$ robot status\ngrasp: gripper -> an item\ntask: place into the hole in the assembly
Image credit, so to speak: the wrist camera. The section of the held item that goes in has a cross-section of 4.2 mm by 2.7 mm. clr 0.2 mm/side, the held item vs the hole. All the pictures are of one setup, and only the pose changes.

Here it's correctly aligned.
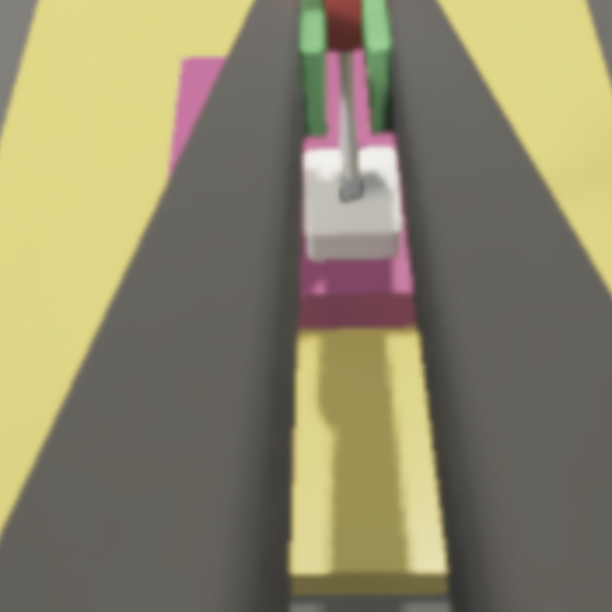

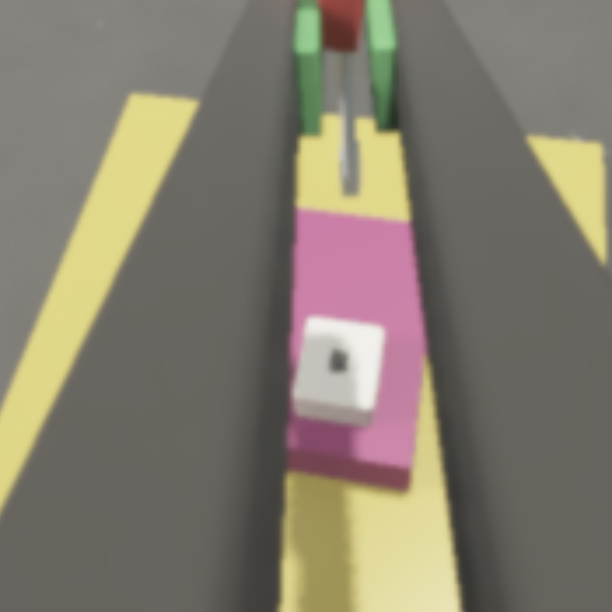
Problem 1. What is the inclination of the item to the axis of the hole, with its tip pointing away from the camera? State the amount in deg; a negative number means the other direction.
0
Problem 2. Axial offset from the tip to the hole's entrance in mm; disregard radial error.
41.7 mm

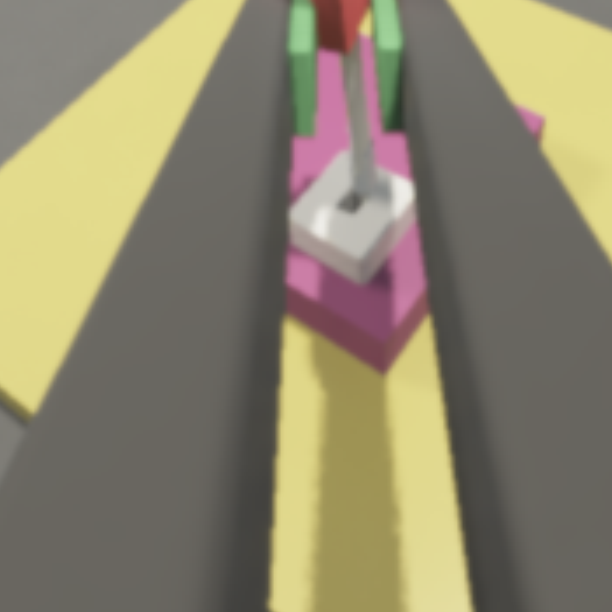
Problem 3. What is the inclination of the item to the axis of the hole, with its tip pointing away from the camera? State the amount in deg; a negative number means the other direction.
1
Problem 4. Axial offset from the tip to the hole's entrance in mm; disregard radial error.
0.8 mm

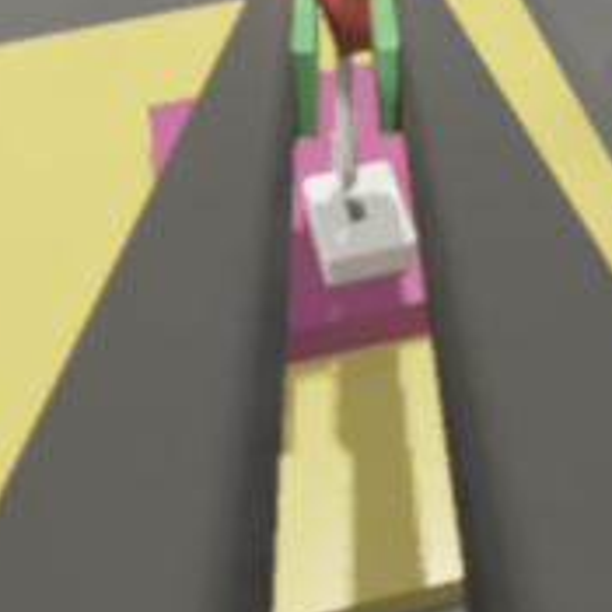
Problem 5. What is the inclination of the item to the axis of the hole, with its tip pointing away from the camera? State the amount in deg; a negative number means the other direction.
3
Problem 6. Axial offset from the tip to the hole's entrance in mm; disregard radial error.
3.6 mm

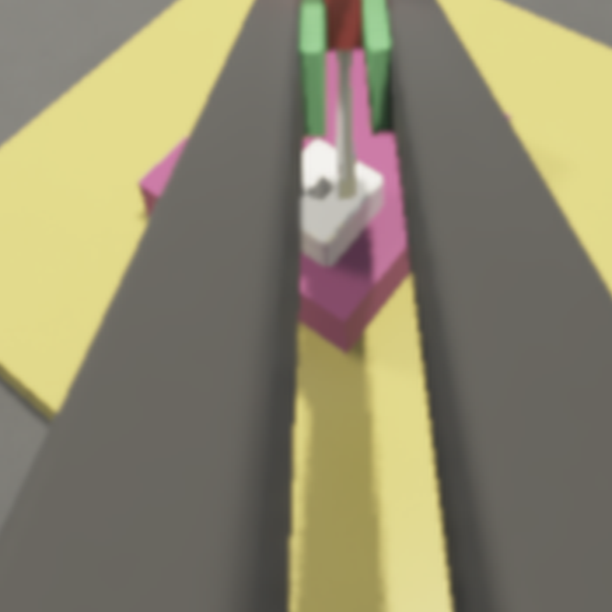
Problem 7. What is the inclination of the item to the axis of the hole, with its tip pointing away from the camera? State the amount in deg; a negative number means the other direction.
-1
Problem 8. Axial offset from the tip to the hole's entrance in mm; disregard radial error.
6.8 mm

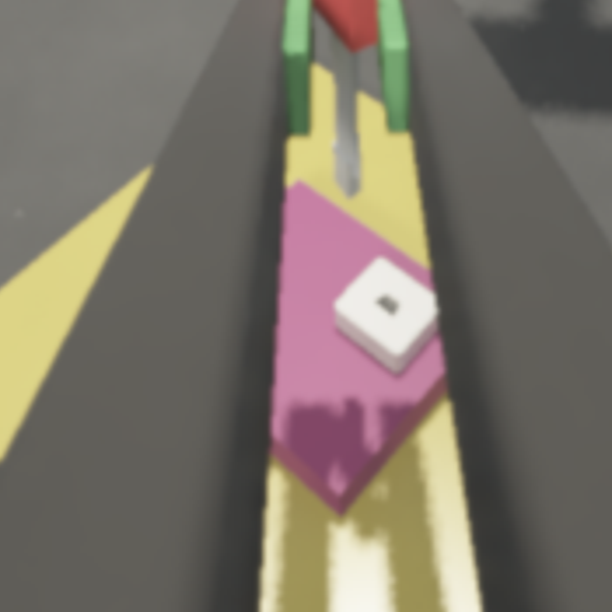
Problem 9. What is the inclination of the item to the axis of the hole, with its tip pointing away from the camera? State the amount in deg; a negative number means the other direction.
0
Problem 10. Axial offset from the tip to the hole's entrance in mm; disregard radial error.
42.9 mm

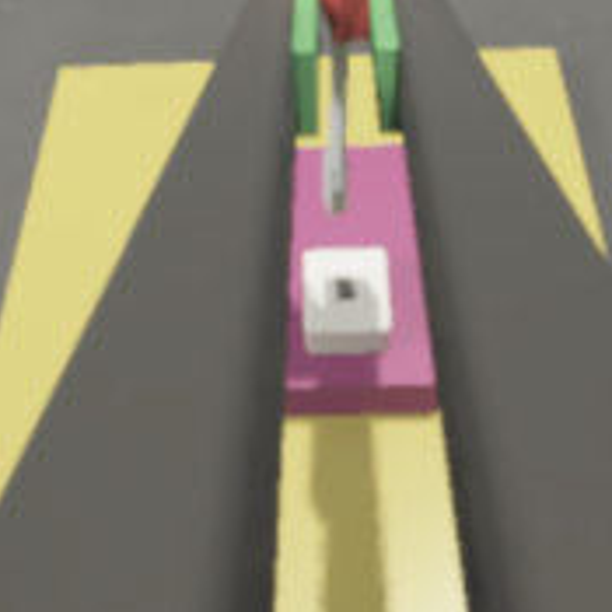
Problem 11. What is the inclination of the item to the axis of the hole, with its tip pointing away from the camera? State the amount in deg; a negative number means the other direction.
-6
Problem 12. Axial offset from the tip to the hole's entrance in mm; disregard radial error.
24.8 mm
